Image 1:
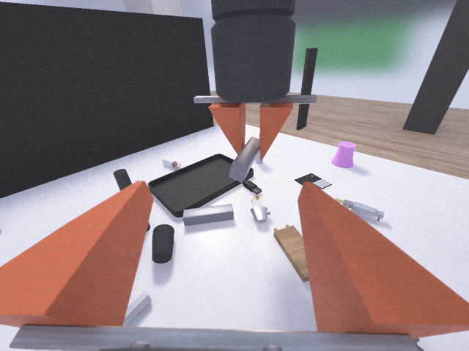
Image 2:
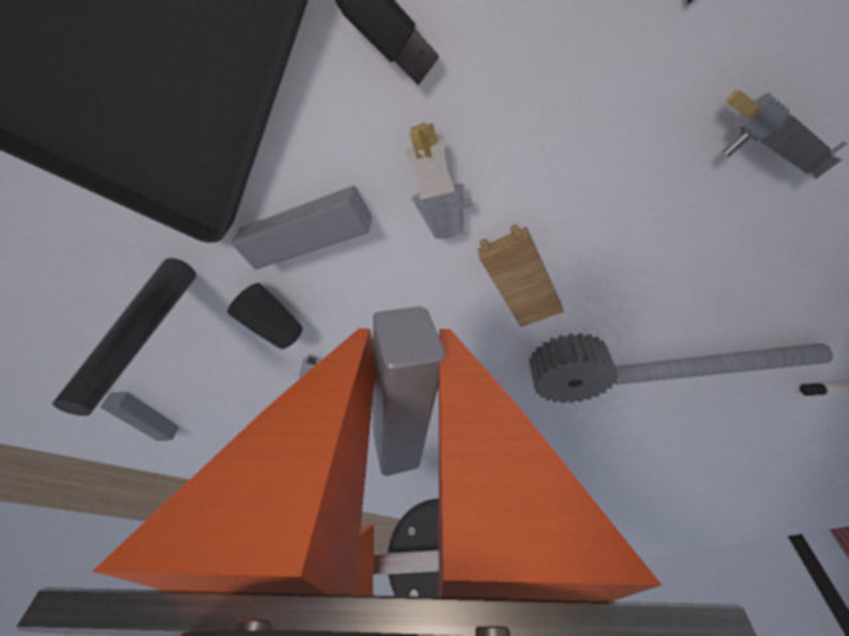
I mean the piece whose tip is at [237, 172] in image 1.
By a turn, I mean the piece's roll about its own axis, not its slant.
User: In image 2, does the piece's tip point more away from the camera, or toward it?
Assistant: Away

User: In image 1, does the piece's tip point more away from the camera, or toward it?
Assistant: Toward

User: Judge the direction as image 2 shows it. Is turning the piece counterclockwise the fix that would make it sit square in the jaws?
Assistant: No

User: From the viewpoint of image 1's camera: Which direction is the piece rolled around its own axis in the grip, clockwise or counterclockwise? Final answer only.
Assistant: Clockwise
